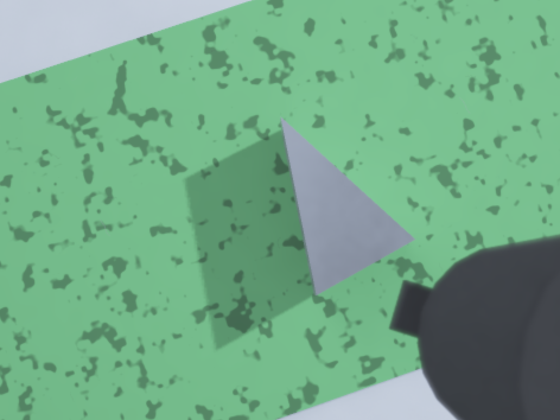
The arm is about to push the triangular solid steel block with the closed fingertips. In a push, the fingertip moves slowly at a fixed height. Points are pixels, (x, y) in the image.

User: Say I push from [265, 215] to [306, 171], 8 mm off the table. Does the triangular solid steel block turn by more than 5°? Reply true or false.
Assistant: true
